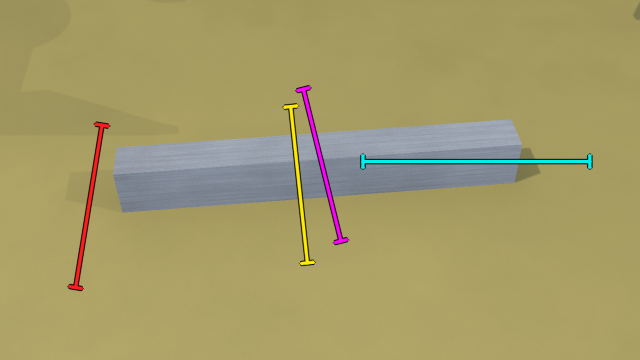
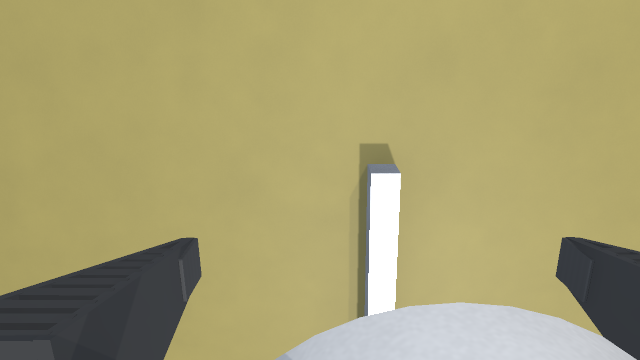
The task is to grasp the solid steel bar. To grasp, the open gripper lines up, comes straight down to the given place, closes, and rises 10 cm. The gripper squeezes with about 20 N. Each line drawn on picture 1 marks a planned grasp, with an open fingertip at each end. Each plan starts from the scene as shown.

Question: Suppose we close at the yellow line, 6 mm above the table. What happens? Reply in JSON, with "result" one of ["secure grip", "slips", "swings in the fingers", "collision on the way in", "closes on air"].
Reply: {"result": "secure grip"}

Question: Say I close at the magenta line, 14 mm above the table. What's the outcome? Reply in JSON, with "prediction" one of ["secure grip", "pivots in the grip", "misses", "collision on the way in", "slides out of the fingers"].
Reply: {"prediction": "secure grip"}
